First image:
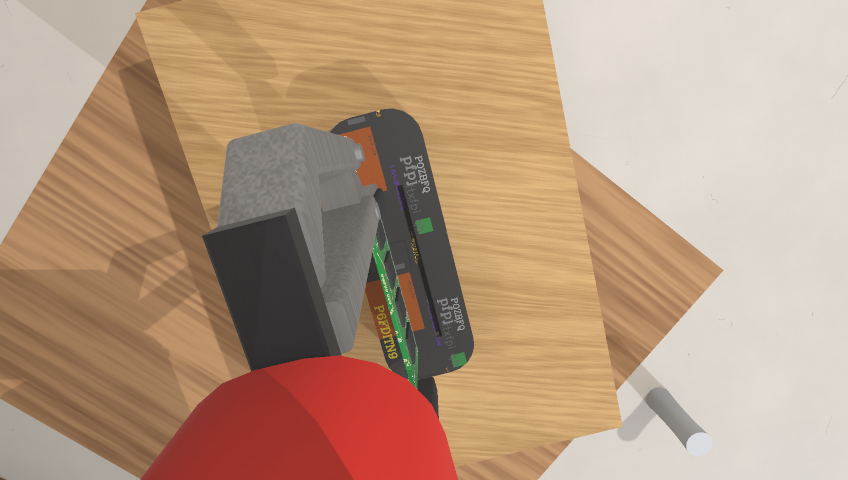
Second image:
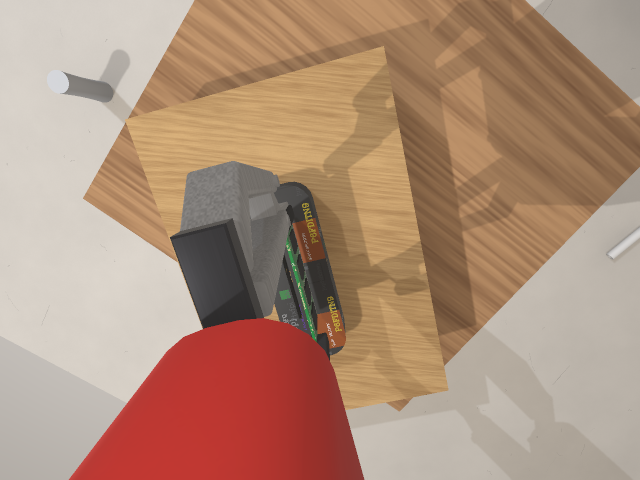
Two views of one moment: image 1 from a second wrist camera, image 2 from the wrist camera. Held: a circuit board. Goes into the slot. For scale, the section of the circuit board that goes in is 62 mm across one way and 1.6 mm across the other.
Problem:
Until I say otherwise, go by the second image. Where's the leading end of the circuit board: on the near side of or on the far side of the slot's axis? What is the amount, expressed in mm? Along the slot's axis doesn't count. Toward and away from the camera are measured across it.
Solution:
7.0 mm to the near side
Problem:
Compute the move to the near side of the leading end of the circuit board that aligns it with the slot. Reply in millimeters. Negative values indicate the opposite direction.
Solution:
-7.0
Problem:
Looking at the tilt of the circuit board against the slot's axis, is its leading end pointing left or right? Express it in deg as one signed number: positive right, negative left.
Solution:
-1
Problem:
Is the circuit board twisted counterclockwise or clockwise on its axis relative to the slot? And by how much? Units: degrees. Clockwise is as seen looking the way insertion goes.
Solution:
0 degrees
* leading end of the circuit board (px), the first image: (396, 278)
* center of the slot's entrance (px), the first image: (420, 263)
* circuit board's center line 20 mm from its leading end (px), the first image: (393, 296)
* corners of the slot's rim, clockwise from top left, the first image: (397, 188), (402, 187), (441, 334), (436, 335)
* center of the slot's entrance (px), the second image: (287, 270)
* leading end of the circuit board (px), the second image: (302, 265)
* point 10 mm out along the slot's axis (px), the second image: (285, 277)
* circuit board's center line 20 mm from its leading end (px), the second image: (300, 277)
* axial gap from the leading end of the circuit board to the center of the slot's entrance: 4.0 mm
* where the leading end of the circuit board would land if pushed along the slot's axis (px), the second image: (303, 263)
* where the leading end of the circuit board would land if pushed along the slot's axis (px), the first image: (396, 275)
